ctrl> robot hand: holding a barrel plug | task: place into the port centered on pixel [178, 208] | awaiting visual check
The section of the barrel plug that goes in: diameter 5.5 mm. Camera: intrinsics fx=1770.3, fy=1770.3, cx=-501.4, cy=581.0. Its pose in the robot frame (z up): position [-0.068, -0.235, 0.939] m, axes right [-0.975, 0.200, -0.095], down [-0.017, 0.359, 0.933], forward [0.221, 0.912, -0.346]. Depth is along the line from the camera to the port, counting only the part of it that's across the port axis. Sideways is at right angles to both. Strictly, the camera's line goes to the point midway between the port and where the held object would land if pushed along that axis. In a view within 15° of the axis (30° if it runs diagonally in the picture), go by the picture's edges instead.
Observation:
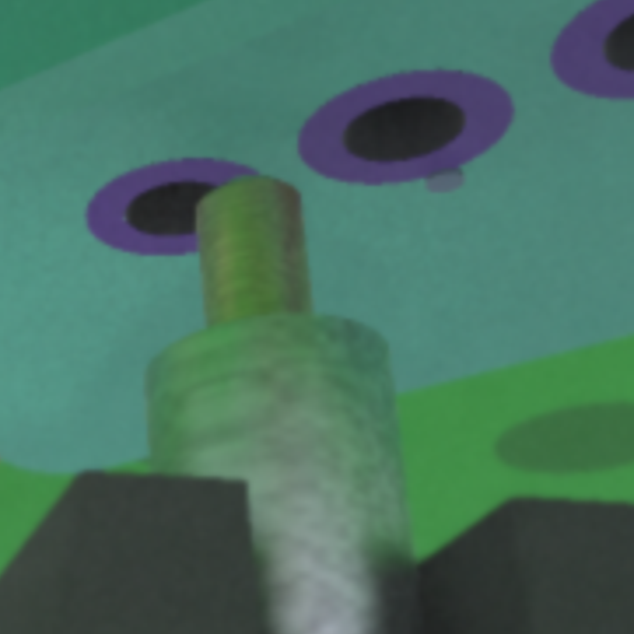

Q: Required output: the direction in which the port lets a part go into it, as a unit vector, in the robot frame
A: [0.00, 0.00, -1.00]
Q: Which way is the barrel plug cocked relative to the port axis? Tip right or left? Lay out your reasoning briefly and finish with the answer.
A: Tip at [246, 193]
20 mm back along its center line: [278, 522]
If it were straight, that would be at [266, 522]
The difference has a component of 12.1 px right
At about 20.89 px/mm, that's 12.1 / 20.89 = 0.6 mm
Its back end leans asin(0.6 / 20) = 2° that way, so its tip points left
Final answer: Left
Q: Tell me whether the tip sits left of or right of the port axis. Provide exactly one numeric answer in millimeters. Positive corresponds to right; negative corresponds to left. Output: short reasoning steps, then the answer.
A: Tip at [246, 193], port at [178, 208]
Gap along the axis ≈ 2.8 mm
Pushed straight in, it lands at [244, 151]
Its miss has a component of 68.8 px right
Scale that way ≈ 18.58 px/mm
Offset = 68.8 / 18.58 = 3.7 mm
Final answer: 3.7
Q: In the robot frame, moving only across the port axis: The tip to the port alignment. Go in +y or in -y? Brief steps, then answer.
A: Move right ≈ -3.7 mm, along [-0.98, -0.18, 0.00]
Move away from the camera ≈ 5.2 mm, along [-0.18, 0.98, 0.00]
y: -3.7 × -0.18 + 5.2 × 0.98 = 5.8 mm
Final answer: +y
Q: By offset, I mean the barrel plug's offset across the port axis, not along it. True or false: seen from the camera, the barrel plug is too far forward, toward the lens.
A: True
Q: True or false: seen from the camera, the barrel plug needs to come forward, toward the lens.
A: False
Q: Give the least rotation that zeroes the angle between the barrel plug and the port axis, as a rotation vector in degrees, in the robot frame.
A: [0, 2, 0]
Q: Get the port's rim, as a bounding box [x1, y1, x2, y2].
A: [124, 180, 233, 236]
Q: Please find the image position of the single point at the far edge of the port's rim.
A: [180, 235]
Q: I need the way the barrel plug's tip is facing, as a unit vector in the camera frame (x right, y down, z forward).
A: [0.06, -0.94, 0.35]
